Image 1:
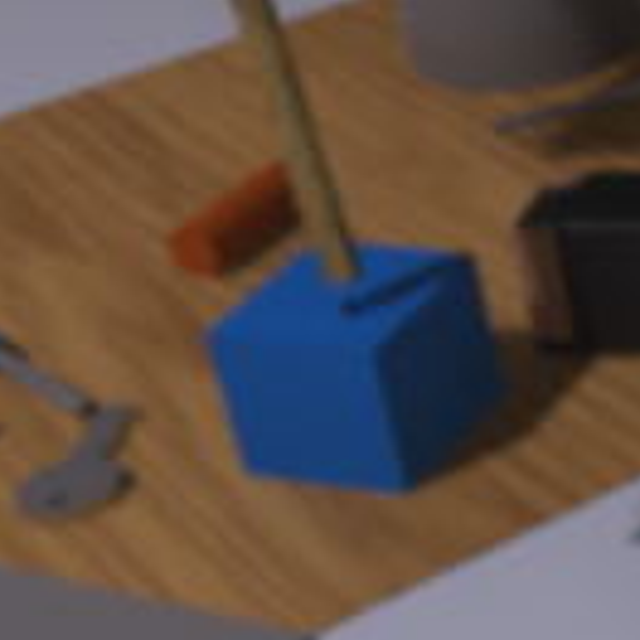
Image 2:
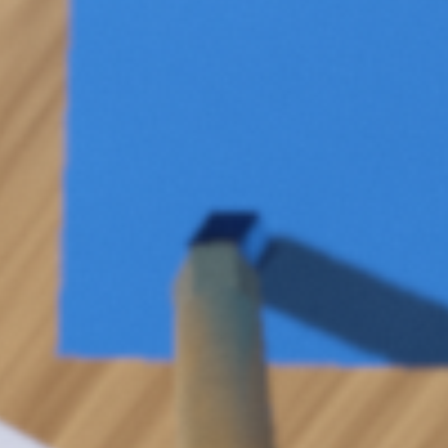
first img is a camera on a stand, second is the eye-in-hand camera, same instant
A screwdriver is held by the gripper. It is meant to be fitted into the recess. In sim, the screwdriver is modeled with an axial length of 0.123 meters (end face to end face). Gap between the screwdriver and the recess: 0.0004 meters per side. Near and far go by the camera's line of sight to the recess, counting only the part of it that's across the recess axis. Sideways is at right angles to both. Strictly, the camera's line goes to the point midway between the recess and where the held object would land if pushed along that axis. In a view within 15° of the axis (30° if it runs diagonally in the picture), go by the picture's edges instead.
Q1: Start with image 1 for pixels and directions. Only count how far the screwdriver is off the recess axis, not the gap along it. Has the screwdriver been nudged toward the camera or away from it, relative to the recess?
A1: Toward it

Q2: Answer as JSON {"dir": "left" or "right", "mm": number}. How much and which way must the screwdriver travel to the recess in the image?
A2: {"dir": "right", "mm": 1.6}

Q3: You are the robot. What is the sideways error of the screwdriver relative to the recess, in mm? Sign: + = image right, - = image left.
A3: -1.6 mm

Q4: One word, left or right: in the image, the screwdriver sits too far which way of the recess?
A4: left

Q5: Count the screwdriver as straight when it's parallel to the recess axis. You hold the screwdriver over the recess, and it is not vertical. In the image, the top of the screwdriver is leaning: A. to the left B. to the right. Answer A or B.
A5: A

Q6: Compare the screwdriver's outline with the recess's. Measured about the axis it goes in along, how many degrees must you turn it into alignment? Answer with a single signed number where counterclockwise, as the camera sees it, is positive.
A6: -9 degrees

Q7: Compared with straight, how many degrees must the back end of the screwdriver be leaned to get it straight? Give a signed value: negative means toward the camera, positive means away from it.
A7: -2°
